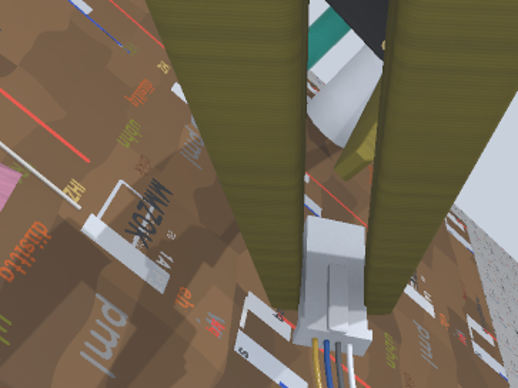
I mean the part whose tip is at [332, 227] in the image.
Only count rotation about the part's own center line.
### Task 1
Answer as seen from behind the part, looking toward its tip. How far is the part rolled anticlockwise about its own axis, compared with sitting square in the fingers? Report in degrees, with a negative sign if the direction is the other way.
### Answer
-15
